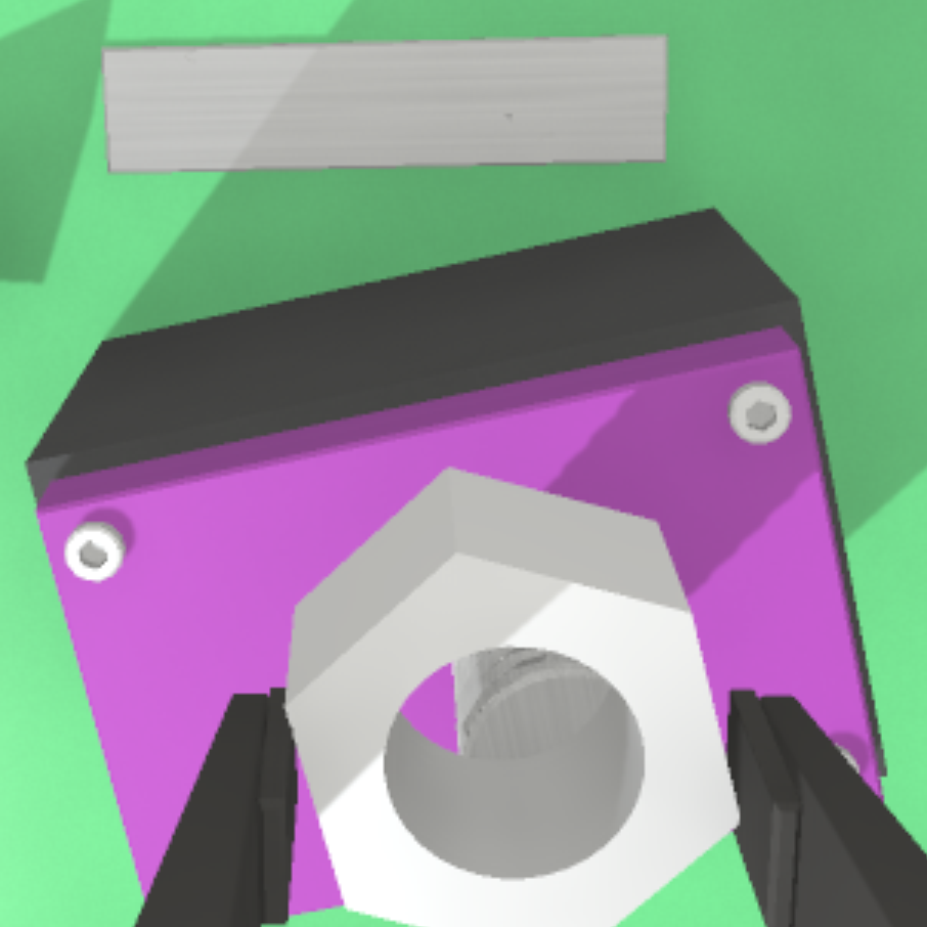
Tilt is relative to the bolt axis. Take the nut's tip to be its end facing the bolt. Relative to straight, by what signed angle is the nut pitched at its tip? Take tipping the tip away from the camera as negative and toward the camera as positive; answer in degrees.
+3°

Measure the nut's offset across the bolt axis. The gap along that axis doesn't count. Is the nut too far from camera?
No

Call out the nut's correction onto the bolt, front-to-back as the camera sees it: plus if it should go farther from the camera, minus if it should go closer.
+13 mm

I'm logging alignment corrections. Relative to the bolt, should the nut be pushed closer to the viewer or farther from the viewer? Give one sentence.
It should be pushed farther from the viewer.

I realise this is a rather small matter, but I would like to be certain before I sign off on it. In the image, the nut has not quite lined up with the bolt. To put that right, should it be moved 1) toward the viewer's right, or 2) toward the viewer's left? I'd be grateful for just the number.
1

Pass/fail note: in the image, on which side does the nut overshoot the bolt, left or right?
Left
